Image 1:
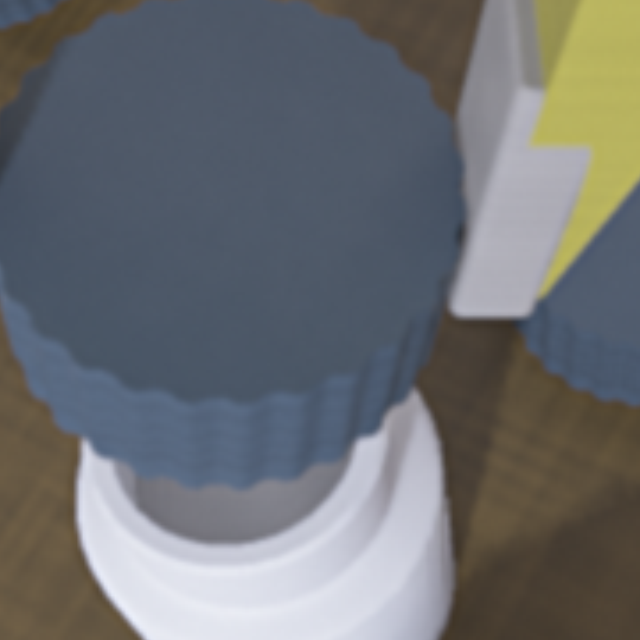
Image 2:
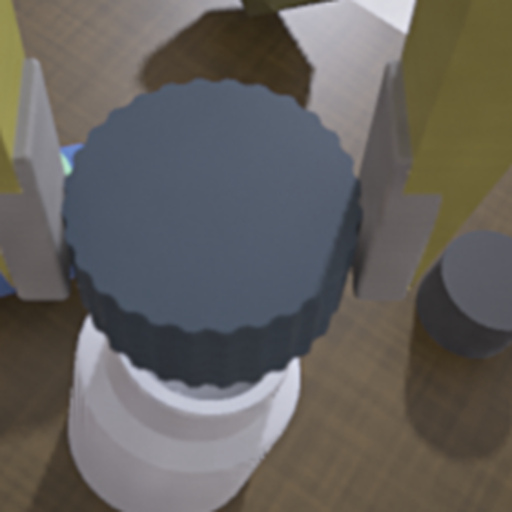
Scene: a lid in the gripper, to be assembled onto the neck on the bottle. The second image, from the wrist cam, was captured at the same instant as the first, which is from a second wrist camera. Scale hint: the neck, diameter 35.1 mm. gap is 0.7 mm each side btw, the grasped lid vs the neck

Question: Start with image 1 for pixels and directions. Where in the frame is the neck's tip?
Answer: (232, 426)
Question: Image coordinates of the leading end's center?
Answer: (222, 291)
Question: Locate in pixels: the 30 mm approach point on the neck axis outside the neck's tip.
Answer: (175, 294)
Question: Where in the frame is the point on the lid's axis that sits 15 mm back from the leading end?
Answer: (222, 204)
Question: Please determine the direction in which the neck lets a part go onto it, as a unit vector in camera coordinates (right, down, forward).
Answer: [0.19, 0.39, 0.90]
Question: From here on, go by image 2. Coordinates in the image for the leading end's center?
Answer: (211, 266)
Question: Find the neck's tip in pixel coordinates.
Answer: (204, 328)
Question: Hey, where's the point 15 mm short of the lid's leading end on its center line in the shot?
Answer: (211, 210)
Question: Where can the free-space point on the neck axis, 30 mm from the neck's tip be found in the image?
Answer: (240, 240)
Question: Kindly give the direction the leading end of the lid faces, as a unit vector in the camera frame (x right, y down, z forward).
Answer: [0.00, 0.39, 0.92]
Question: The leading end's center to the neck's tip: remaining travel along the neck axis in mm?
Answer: 25.7 mm
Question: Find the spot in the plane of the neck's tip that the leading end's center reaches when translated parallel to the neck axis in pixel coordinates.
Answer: (185, 339)
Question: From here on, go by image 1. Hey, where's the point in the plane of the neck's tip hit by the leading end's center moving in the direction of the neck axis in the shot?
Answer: (263, 404)
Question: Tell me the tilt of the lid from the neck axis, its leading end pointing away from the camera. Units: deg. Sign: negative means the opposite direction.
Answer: 4
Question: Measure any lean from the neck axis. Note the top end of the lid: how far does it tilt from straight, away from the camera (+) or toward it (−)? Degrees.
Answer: -4°
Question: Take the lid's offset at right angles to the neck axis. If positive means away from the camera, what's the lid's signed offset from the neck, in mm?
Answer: +1.1 mm
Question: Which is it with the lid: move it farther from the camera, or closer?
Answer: Move it closer to the camera, 1.1 mm.
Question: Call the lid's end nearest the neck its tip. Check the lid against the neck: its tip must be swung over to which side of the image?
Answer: Right
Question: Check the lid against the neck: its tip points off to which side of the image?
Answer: Left
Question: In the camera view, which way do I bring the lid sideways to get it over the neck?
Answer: To the left
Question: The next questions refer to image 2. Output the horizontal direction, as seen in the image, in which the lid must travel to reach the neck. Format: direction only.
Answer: right
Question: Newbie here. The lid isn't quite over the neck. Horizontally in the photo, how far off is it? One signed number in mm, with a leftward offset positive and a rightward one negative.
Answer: +2.7 mm
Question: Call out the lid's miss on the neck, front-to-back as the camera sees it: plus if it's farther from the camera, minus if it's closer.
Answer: -3.5 mm
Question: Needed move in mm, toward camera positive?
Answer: -3.5 mm
